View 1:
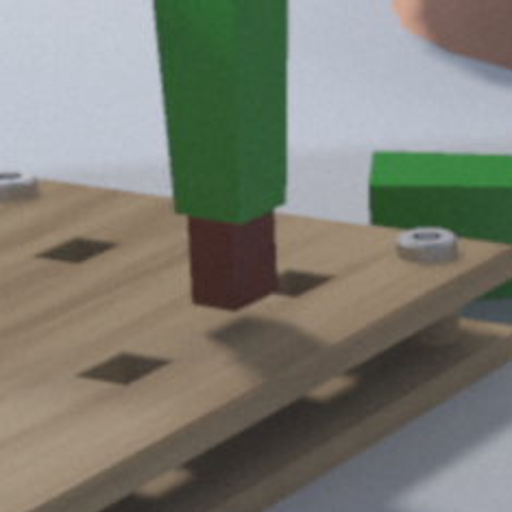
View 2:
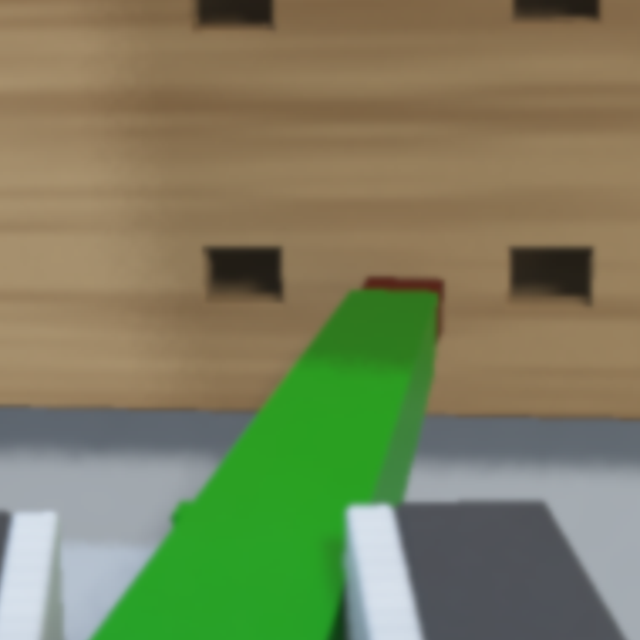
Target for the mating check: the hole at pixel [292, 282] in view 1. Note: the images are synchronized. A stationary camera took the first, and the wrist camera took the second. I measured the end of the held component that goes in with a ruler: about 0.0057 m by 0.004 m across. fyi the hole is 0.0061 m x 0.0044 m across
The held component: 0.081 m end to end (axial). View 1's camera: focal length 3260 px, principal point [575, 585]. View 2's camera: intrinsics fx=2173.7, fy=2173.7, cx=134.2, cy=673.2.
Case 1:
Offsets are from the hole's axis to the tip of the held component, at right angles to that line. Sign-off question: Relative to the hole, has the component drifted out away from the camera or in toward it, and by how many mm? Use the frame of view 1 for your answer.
In toward the camera, 9.6 mm
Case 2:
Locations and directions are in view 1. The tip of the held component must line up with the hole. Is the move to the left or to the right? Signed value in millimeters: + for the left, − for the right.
-4.5
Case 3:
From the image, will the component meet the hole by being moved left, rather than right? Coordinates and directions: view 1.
No
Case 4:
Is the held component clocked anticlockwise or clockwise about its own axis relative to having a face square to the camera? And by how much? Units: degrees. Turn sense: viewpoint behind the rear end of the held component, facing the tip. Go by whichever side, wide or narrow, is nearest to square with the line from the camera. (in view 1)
Clockwise, 35.3 degrees
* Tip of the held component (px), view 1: [235, 299]
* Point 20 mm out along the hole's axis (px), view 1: [282, 33]
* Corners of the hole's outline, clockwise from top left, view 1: [248, 289], [289, 269], [336, 276], [295, 297]
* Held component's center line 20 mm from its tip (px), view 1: [222, 39]
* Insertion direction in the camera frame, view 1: [0.01, 0.92, 0.38]
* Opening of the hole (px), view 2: [549, 277]
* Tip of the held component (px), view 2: [405, 302]
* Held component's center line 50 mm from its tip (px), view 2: [288, 563]
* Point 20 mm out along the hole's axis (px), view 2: [527, 361]
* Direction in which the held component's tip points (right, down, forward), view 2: [0.24, -0.44, 0.87]
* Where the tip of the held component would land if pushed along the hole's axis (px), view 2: [408, 295]
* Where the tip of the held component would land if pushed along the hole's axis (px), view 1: [236, 322]
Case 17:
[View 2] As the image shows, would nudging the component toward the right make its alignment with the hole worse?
No
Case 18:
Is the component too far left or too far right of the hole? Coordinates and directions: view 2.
left
